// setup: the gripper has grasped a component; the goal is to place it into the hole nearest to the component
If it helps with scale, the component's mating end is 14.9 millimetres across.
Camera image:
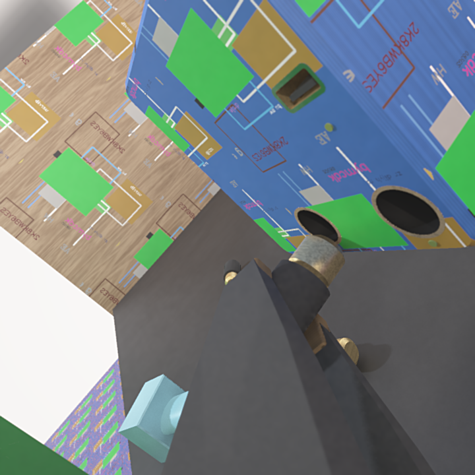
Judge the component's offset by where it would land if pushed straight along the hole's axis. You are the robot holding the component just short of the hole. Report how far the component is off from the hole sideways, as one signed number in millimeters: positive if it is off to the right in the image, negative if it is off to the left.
+6.5 mm
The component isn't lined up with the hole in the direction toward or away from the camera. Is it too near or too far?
Too far
